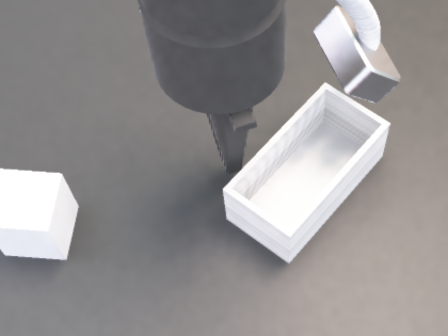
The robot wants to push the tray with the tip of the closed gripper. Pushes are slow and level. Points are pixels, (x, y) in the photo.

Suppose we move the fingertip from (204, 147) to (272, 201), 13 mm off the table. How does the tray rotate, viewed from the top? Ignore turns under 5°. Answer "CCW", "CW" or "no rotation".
CCW
